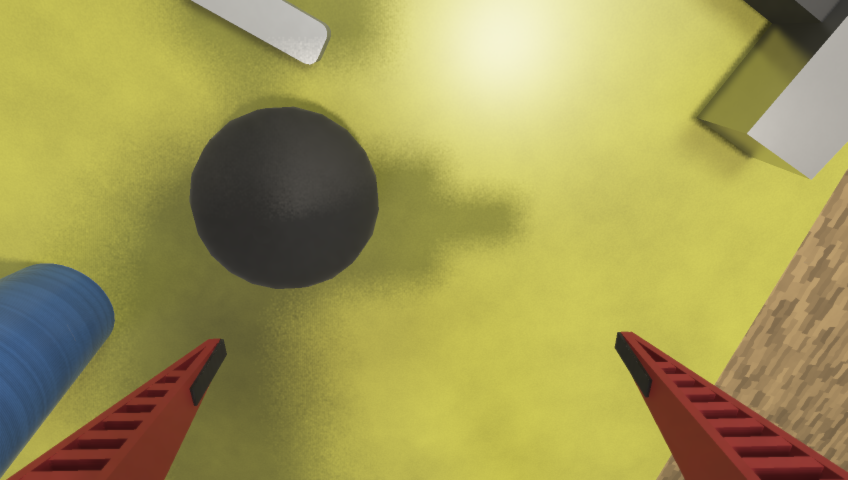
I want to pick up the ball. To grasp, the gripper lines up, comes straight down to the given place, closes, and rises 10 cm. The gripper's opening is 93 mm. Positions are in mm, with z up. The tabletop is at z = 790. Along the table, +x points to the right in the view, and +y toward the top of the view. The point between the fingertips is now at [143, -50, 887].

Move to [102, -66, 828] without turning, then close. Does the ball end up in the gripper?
No.

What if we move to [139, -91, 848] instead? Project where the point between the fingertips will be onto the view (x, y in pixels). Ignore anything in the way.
[408, 371]

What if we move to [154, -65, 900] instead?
[470, 432]
